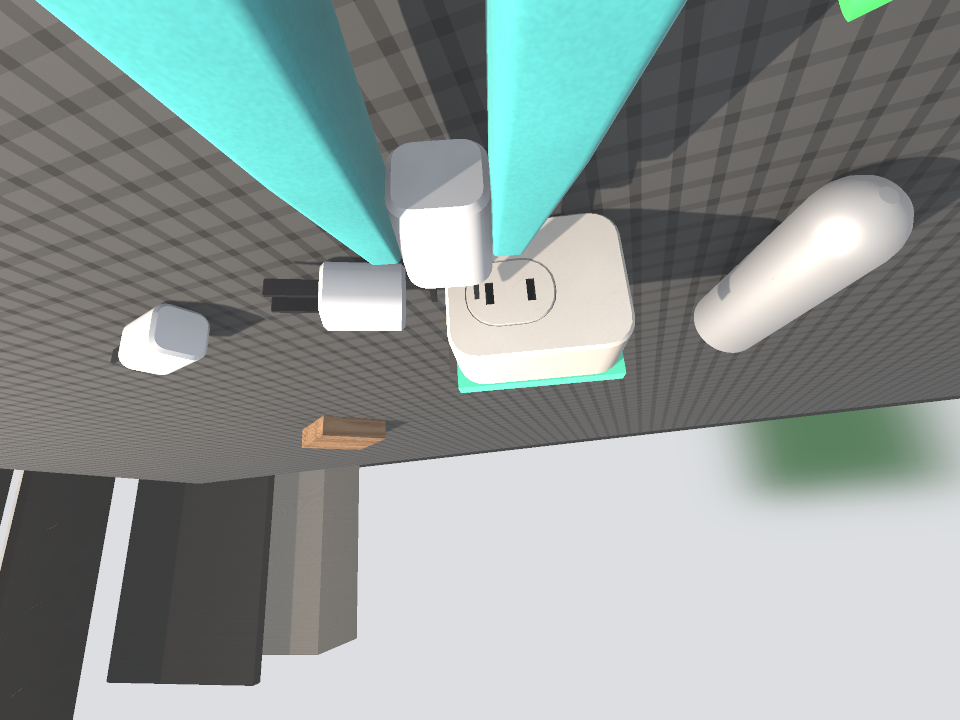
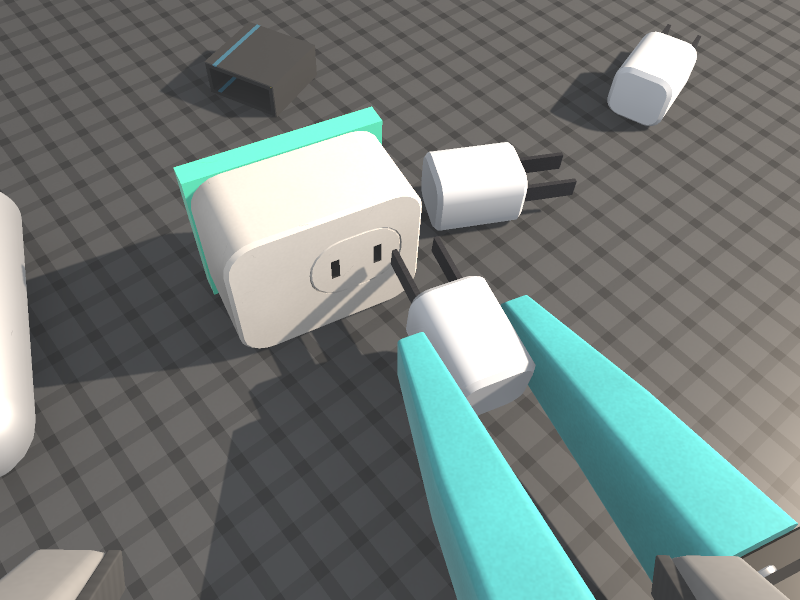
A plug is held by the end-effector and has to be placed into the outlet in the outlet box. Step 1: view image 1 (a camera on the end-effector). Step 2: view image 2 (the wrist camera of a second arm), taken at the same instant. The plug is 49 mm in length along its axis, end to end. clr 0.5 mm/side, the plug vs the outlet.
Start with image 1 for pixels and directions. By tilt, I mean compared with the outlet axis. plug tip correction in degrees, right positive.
3.9
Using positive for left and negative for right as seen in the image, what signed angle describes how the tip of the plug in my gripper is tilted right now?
3.9°
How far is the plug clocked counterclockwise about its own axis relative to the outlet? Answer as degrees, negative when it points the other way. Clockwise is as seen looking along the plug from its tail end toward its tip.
-0.5
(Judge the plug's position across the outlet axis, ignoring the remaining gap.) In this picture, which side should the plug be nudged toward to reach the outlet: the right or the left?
It should be nudged toward the right.
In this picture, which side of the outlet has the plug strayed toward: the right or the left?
It has strayed toward the left.
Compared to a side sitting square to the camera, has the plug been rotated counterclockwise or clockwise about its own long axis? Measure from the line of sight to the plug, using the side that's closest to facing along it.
Clockwise
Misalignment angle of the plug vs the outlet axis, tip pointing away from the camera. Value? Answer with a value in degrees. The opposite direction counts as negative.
-3.2
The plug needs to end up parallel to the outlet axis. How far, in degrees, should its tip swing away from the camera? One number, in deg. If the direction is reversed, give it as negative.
+3.2
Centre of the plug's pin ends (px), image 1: (455, 292)
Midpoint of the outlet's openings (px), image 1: (510, 291)
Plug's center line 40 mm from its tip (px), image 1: (440, 200)
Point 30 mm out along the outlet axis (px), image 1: (505, 236)
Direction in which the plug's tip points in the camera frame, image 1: [0.04, 0.39, 0.92]
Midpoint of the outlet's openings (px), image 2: (356, 261)
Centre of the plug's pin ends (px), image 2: (414, 248)
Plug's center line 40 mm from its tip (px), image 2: (479, 367)
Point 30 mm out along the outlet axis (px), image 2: (407, 344)
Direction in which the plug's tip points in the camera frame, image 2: [-0.40, -0.79, 0.47]
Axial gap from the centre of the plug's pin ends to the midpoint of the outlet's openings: 3 mm
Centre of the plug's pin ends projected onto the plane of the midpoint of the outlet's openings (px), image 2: (409, 242)
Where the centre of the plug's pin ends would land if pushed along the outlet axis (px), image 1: (457, 296)
